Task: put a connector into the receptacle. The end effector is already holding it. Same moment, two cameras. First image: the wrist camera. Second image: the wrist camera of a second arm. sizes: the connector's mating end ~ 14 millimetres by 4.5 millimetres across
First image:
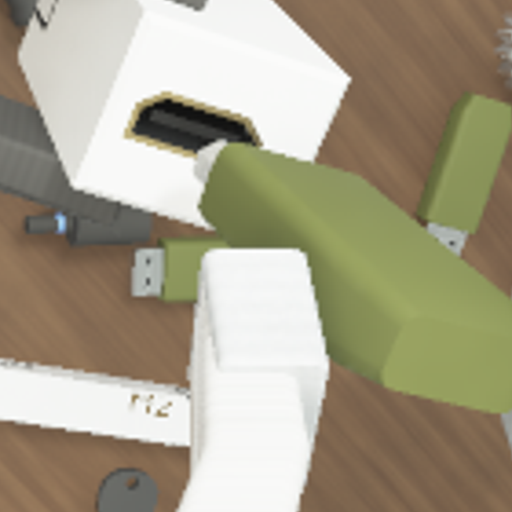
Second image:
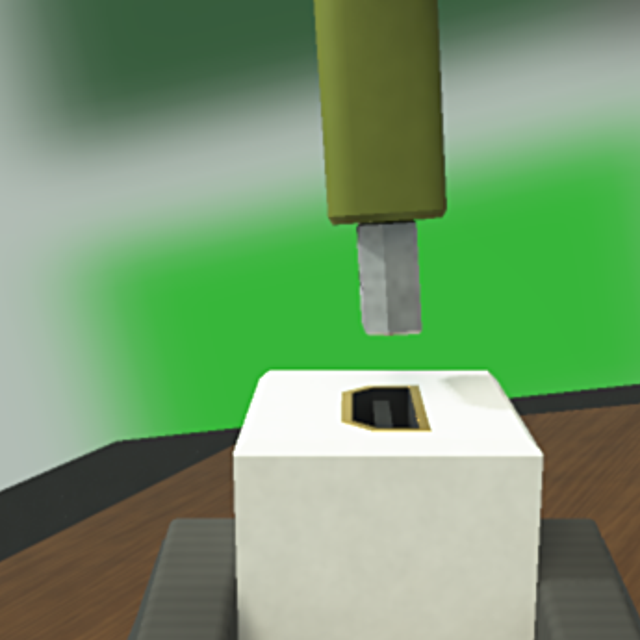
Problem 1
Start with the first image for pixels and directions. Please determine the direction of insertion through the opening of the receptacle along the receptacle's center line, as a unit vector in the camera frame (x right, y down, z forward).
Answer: [-0.12, -0.40, 0.91]
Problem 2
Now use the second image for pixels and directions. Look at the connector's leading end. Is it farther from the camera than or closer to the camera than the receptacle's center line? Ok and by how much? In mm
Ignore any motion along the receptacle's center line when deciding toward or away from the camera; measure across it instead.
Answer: 5.8 mm farther
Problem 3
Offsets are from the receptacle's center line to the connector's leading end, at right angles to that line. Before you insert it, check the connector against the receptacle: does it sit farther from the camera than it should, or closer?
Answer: Farther
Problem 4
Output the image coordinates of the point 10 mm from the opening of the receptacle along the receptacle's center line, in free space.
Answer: [383, 285]
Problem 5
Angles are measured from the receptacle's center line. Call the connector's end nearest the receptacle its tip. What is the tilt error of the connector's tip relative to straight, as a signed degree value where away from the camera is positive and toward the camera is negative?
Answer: -4°
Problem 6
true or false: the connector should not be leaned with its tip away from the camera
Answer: false
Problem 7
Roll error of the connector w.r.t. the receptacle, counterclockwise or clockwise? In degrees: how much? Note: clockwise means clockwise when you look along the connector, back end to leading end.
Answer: 1° counterclockwise
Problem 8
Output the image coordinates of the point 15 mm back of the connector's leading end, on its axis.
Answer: [379, 148]
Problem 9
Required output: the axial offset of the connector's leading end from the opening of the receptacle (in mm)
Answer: 5.6
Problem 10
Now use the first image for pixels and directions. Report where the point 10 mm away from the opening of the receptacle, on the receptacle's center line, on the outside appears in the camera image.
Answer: [218, 162]
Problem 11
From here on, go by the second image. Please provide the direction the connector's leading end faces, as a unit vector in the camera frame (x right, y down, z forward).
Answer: [0.06, 0.98, 0.19]
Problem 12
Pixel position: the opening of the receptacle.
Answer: [382, 406]
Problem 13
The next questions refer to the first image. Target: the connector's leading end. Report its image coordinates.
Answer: [251, 168]
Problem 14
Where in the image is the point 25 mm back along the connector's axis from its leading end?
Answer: [341, 252]
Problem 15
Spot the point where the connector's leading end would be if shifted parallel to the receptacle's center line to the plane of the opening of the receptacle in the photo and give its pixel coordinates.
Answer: [238, 150]
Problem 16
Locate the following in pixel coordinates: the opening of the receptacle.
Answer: [196, 130]
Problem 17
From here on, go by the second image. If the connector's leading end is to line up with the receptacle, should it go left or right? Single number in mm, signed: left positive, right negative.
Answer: +0.5
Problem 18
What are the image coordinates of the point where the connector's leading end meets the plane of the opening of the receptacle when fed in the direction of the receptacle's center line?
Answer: [388, 391]
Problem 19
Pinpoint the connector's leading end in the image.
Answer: [389, 327]
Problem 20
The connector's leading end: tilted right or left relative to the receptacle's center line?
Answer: Right
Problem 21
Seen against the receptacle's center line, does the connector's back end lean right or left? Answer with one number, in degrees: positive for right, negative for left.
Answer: -4
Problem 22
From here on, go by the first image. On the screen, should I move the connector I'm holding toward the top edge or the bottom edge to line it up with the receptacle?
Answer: top
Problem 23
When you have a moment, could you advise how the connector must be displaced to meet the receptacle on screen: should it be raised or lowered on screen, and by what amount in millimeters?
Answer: Raised, 2.7 mm
